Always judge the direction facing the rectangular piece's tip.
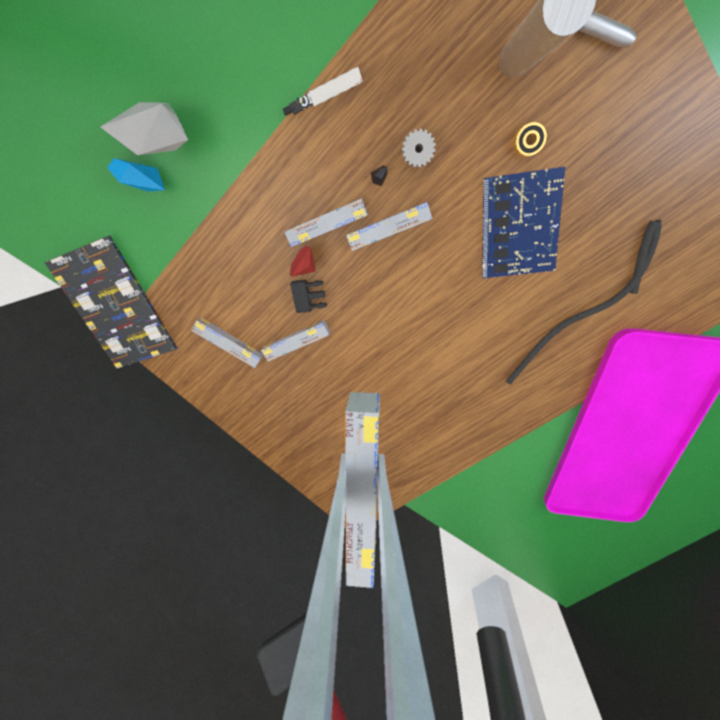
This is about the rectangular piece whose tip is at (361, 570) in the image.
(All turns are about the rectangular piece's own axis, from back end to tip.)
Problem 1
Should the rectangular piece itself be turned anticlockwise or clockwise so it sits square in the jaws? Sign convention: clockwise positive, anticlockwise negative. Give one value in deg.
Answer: 4.0
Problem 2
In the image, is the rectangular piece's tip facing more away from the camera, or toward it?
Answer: away
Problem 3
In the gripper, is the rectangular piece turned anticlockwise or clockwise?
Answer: anticlockwise
